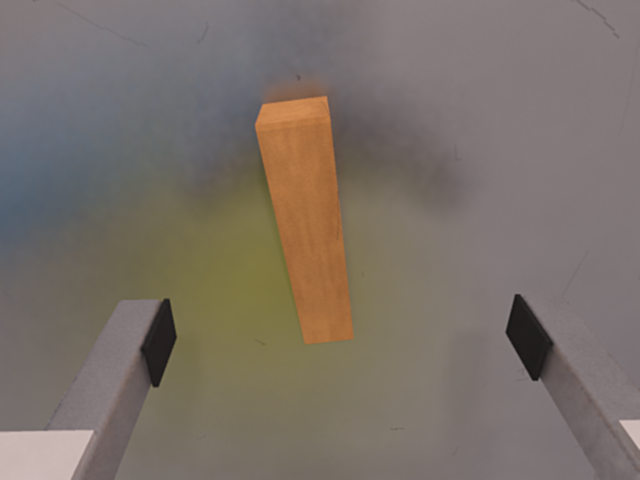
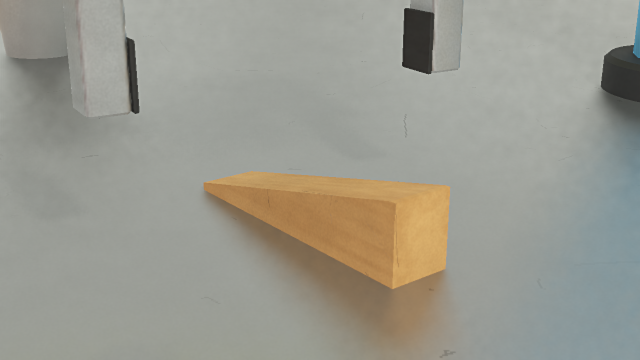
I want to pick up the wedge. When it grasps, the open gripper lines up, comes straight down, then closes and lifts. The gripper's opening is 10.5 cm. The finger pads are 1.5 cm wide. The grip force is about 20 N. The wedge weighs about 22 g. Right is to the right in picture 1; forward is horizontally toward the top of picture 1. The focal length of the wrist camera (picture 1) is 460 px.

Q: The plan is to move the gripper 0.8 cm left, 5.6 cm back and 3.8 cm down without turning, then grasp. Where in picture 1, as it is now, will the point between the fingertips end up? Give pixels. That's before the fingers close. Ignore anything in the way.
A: (316, 363)

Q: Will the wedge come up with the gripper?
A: No
